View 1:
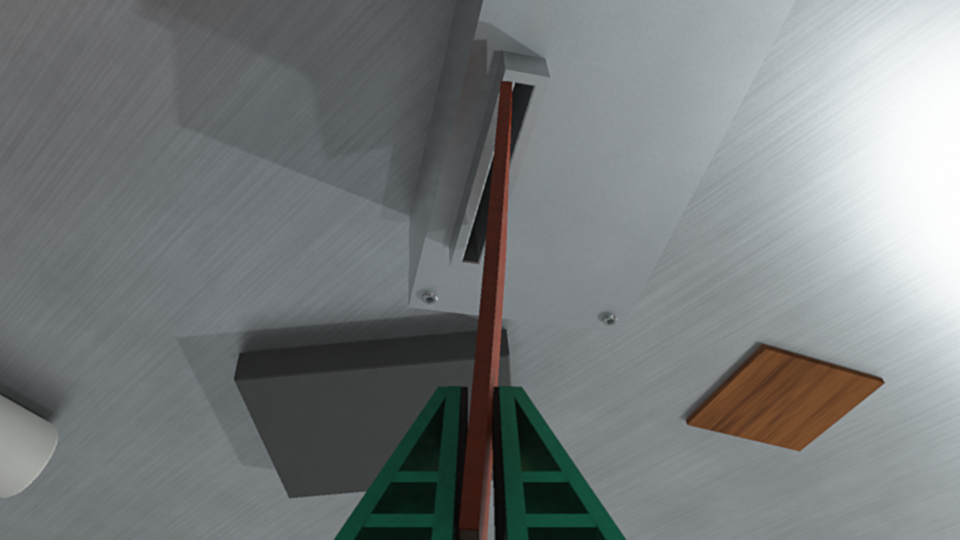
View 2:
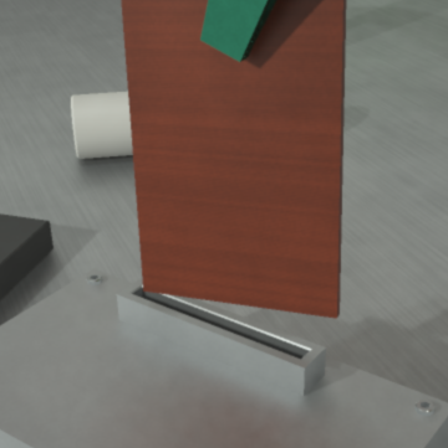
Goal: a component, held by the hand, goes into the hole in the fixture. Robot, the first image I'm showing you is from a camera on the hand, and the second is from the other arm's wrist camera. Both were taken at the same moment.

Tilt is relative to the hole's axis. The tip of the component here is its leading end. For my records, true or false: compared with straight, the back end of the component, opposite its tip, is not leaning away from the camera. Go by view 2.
False
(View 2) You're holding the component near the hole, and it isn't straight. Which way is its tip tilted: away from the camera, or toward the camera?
toward
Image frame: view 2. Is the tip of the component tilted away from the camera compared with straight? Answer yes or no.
no
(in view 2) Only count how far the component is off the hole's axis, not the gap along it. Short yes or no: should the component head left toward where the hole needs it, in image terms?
Yes
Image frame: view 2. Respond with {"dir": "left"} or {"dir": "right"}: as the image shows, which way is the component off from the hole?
{"dir": "right"}
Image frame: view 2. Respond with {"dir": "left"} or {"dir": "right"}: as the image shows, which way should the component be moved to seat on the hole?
{"dir": "left"}
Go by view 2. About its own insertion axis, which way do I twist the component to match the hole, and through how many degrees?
Clockwise, through 13 degrees.
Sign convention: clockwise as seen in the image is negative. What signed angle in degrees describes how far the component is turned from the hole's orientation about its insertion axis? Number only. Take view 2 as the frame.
13
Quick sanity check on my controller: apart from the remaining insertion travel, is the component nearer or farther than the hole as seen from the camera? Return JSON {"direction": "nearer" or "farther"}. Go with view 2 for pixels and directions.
{"direction": "nearer"}
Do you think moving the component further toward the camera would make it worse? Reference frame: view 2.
Yes
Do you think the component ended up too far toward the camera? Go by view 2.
Yes
